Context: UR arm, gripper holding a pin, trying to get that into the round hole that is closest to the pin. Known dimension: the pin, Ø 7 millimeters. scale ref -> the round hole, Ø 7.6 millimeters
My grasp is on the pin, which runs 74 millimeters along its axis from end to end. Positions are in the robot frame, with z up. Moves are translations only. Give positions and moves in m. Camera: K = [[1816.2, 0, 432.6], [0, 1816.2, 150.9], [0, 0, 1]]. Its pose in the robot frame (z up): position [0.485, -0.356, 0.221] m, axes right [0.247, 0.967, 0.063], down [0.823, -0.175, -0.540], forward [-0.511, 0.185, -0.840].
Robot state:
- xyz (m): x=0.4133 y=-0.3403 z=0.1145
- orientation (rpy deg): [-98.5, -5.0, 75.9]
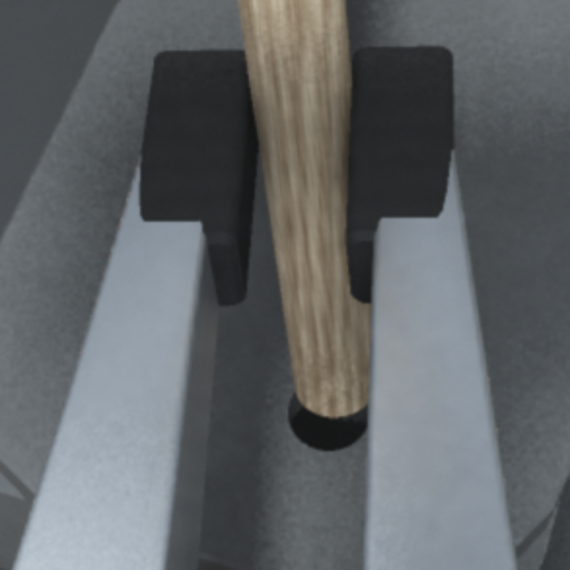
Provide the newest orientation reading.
[-98.5, -5.0, 75.9]

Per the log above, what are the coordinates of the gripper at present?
x=0.4133 y=-0.3403 z=0.1145

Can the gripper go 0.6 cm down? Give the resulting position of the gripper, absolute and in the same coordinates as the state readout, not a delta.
x=0.4133 y=-0.3403 z=0.1085
